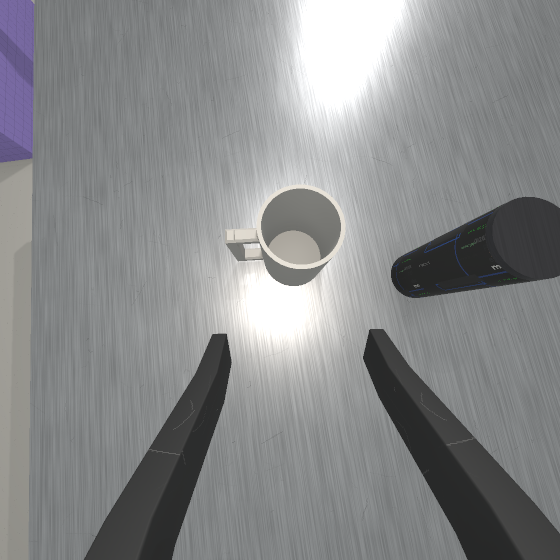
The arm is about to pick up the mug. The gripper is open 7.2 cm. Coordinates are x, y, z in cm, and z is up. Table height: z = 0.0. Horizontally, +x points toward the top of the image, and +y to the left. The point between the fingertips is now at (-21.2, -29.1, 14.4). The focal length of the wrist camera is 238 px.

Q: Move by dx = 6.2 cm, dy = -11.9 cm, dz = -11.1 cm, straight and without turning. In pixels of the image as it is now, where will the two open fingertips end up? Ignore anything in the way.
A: (368, 273) and (438, 271)

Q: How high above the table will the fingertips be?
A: 3.3 cm

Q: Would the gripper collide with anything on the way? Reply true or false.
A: true

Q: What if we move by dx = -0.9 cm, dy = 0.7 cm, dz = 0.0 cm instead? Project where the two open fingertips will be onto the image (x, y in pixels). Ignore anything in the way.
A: (214, 366) and (352, 362)

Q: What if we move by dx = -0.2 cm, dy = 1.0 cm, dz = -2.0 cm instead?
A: (219, 347) and (337, 343)
